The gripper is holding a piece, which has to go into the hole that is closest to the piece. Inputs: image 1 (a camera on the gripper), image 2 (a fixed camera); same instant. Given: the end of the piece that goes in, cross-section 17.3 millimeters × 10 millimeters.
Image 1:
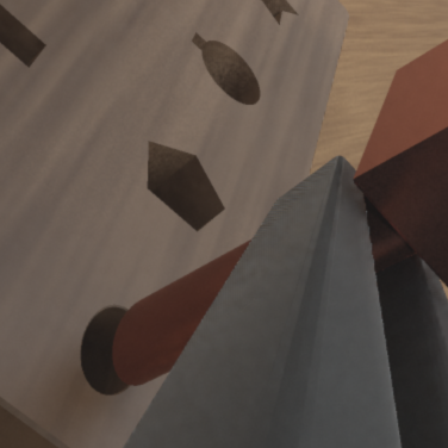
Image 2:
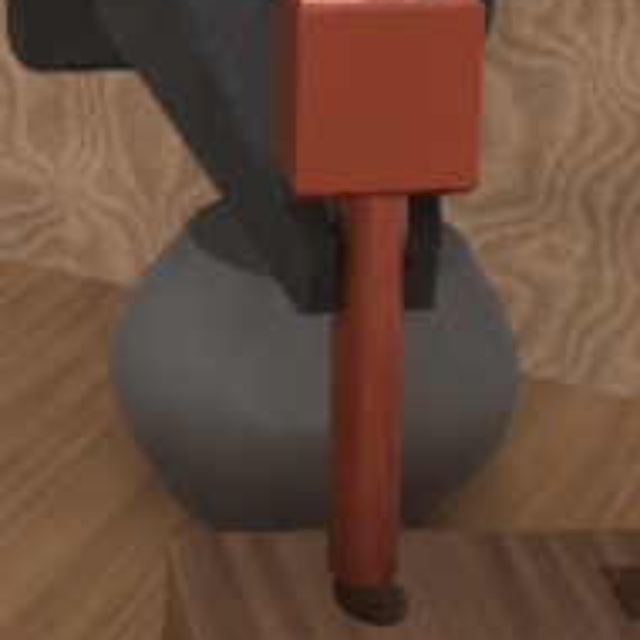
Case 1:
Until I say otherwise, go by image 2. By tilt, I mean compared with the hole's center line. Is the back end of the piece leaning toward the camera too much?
No

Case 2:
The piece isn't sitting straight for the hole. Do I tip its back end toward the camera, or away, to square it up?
Toward

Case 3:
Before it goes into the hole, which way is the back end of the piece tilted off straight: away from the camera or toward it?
The back end is tilted 7° away from the camera.

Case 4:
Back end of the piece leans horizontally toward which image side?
Left

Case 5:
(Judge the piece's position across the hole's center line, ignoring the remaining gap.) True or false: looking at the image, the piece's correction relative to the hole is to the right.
True

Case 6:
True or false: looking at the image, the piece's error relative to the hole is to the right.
False

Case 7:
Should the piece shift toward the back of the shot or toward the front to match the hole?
Toward the back

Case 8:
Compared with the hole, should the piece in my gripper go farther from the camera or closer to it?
It should go farther from the camera.

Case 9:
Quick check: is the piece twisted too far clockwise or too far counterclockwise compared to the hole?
clockwise

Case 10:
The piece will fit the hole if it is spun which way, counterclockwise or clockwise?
counterclockwise

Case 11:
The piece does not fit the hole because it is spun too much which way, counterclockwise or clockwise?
clockwise
